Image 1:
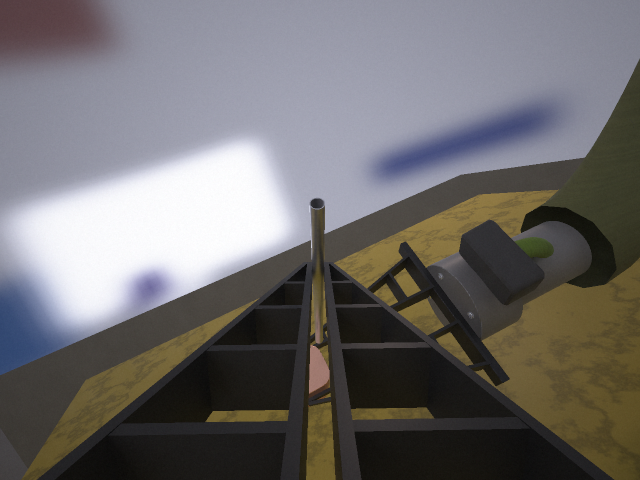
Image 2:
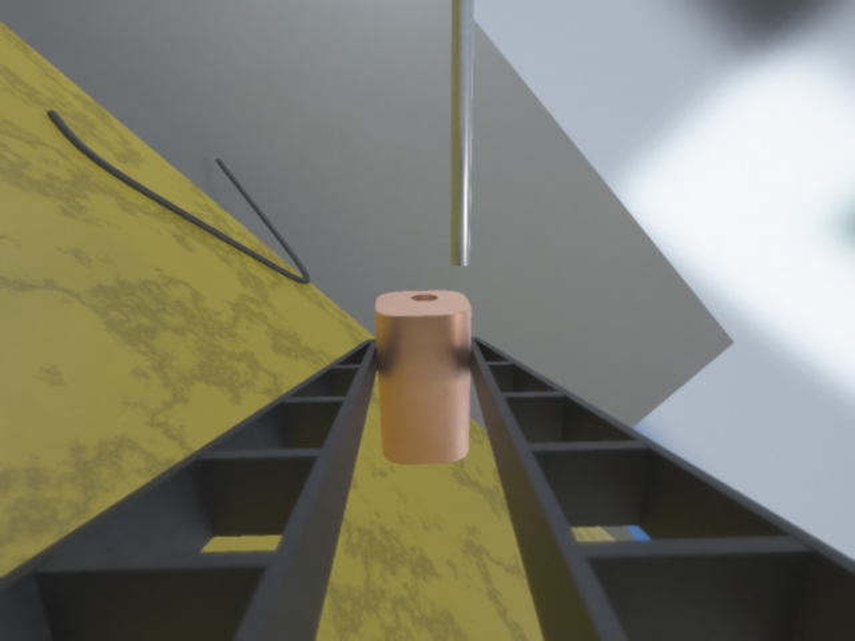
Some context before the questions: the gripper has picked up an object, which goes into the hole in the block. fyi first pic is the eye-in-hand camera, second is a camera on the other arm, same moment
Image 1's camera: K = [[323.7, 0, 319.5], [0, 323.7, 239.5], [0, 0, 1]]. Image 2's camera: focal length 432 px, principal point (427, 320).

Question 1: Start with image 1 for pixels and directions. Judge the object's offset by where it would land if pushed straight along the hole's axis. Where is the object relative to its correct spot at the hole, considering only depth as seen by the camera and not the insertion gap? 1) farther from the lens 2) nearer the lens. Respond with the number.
1

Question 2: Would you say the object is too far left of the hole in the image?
No

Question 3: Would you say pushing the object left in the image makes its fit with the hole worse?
No

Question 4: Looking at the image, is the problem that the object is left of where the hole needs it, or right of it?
It's right of it.
